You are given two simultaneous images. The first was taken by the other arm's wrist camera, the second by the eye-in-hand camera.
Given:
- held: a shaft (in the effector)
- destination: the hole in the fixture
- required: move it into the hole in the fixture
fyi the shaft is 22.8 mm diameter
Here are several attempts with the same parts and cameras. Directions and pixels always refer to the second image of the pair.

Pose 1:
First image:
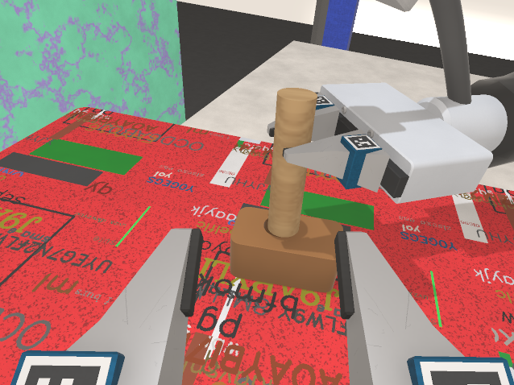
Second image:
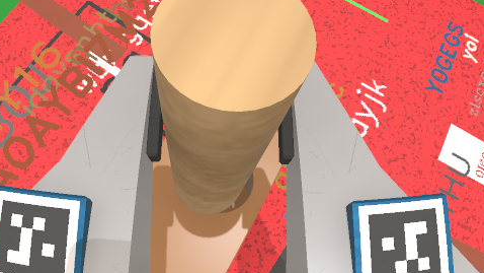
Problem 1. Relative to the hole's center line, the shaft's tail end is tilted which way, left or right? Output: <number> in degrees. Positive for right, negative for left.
3

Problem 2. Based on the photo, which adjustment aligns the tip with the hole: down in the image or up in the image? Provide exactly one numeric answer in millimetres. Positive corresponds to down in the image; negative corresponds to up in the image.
-1.2
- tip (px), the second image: [208, 181]
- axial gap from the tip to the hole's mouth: 2.6 mm

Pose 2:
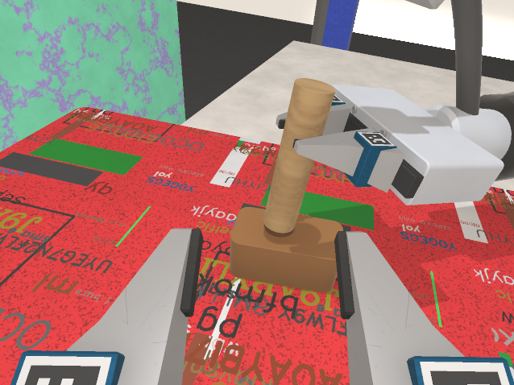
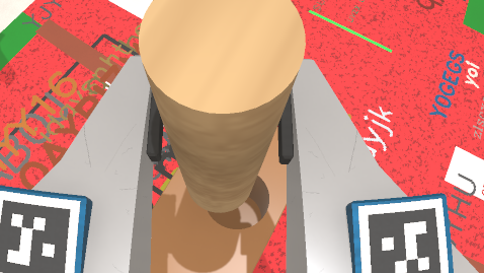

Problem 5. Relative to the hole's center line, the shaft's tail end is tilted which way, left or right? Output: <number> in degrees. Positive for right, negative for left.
1

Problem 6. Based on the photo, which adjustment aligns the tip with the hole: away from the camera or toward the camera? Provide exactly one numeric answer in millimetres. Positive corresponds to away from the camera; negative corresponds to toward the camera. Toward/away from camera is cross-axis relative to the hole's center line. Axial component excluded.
-3.3
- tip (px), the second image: [219, 180]
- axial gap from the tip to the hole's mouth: 10.2 mm

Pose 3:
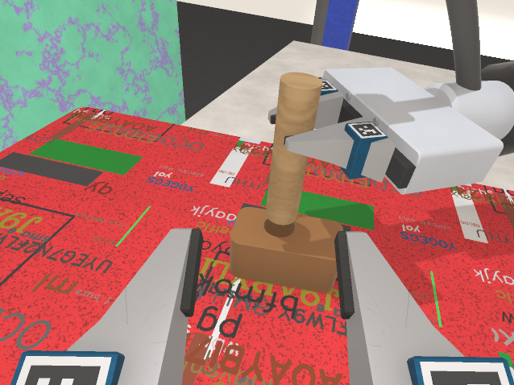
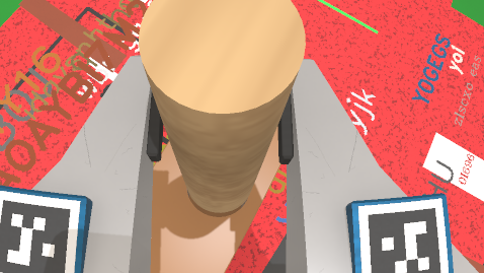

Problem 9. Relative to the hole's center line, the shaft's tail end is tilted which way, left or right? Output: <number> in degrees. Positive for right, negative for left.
-2

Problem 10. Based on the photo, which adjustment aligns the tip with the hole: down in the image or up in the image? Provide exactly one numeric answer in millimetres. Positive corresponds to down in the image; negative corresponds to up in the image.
-0.1
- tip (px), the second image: [219, 180]
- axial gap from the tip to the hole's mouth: 12.1 mm

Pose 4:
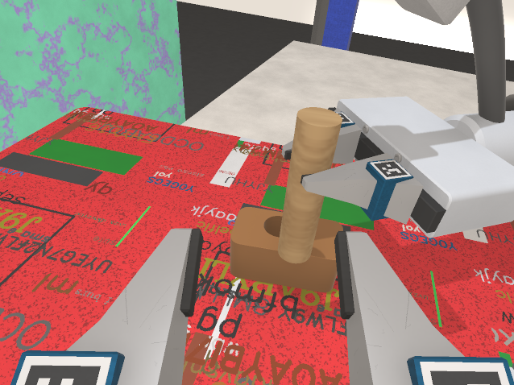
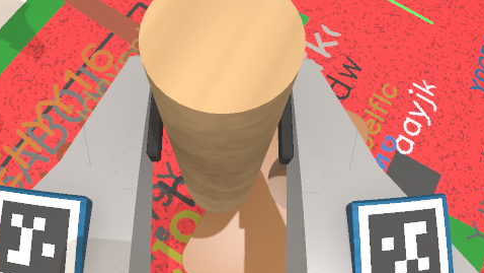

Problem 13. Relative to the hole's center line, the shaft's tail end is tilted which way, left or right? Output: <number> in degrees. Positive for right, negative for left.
0

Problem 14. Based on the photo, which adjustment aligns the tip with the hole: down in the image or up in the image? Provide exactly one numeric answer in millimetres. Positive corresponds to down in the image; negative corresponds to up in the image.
0.0
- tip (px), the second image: [219, 180]
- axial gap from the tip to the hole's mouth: 2.7 mm

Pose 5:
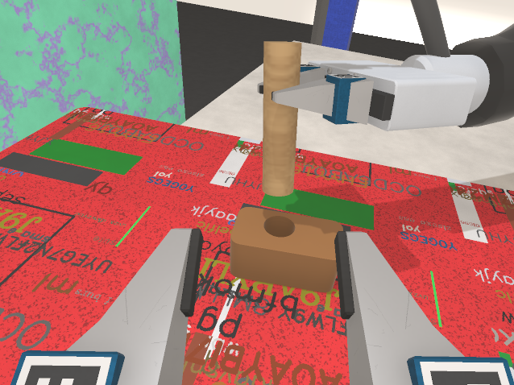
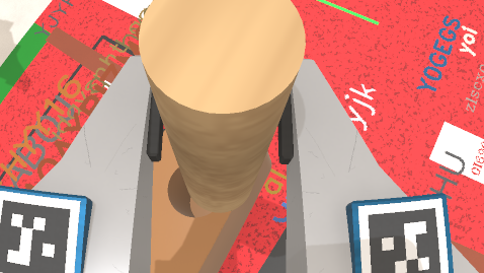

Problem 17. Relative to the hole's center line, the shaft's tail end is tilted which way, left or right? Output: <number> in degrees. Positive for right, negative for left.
12

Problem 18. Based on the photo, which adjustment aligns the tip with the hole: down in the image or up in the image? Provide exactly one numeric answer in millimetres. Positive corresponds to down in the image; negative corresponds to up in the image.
-1.6
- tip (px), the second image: [219, 180]
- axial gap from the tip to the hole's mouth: 23.0 mm

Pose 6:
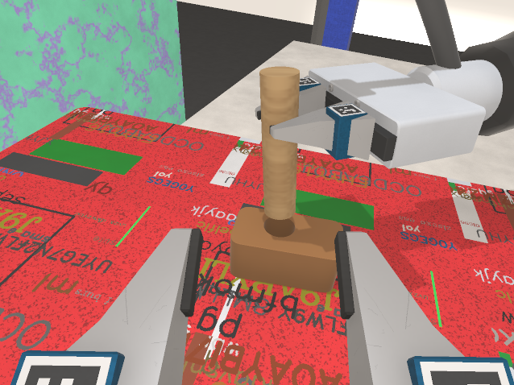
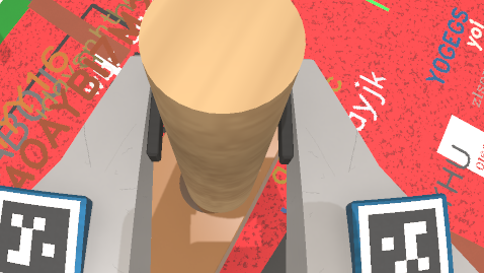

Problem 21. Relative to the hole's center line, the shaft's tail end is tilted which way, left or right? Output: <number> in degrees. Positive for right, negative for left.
5

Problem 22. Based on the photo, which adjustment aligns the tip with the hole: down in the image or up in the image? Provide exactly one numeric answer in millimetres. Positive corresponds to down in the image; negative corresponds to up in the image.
-0.6
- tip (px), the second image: [219, 180]
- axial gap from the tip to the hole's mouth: 11.8 mm
